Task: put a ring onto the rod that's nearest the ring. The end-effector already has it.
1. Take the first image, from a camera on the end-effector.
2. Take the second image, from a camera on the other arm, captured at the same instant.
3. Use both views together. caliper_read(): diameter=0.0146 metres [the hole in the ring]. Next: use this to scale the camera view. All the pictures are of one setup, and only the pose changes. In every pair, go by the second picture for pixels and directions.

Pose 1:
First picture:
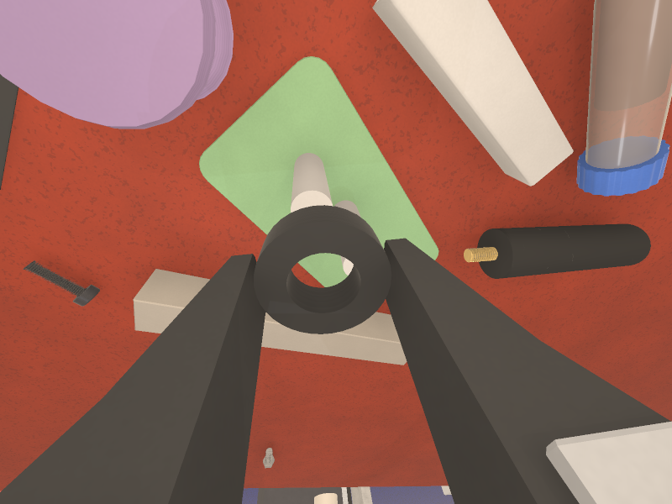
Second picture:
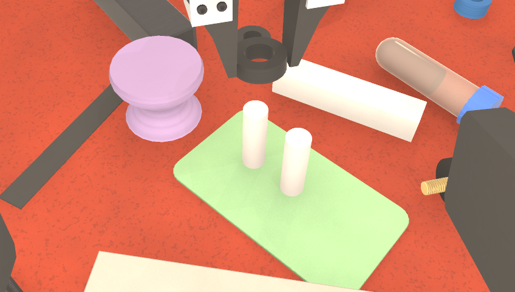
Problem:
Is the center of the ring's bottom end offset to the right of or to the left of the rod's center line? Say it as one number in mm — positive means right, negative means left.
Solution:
+1.1
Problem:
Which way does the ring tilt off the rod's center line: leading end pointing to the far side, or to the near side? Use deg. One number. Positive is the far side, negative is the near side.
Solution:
-5
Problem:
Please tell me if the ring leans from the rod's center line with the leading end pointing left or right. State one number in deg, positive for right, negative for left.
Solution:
+3
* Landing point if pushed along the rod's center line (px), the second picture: (257, 107)

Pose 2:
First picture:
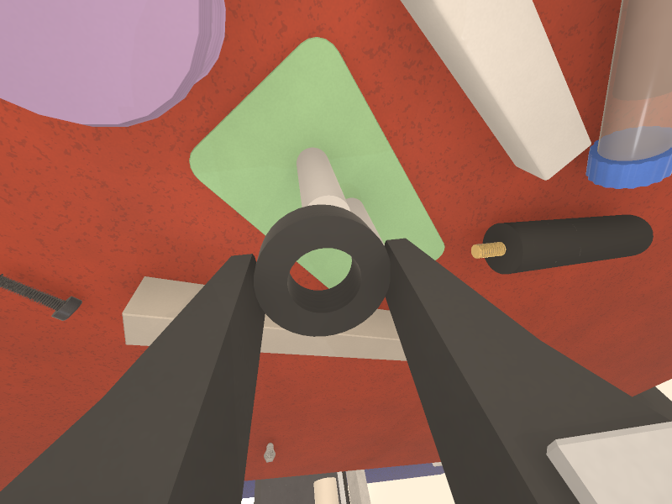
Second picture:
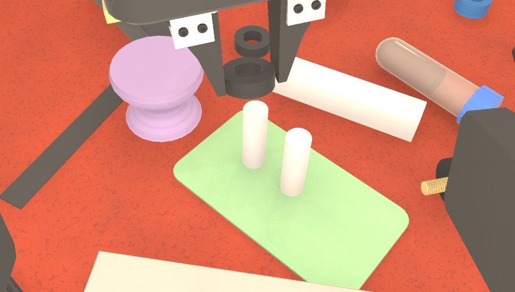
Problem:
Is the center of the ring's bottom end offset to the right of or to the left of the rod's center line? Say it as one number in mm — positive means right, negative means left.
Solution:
-4.1
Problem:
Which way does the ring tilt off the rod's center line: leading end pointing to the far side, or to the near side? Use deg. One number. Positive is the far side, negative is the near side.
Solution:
-14
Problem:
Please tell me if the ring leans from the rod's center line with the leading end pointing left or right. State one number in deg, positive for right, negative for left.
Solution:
+3
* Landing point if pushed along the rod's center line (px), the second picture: (247, 111)

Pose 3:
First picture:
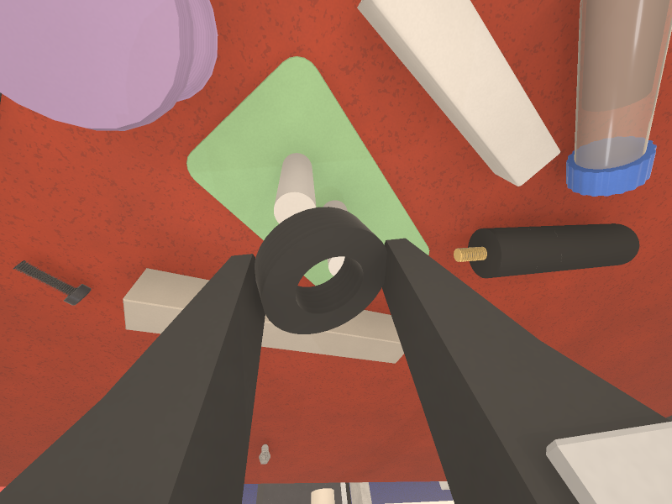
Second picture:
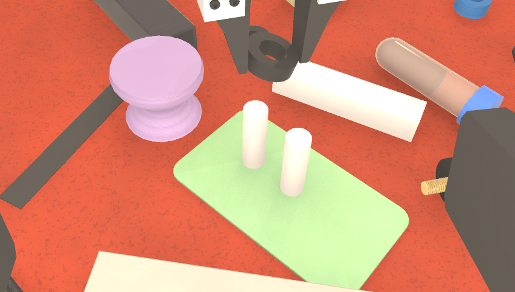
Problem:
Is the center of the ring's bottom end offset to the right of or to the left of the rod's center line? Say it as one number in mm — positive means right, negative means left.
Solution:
+4.6
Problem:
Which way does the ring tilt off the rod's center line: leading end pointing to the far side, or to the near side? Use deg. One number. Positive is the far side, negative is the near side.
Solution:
-5
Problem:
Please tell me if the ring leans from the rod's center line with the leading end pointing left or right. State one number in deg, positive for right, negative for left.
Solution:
-17
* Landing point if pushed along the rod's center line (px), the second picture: (264, 104)
